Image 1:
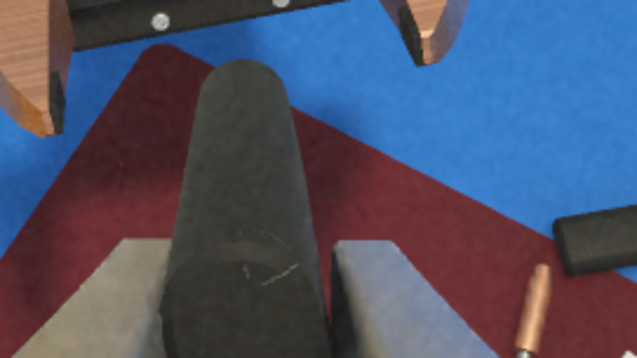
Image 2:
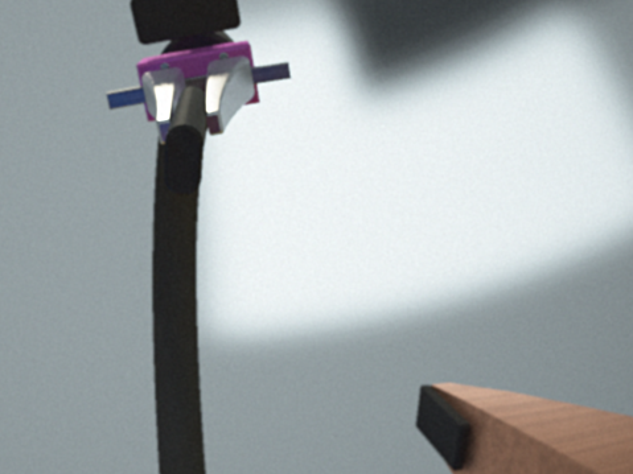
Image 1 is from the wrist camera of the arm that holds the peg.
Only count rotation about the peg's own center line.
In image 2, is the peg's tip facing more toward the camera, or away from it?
toward
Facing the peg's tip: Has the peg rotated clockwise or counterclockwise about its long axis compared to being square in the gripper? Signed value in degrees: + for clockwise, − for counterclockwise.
13
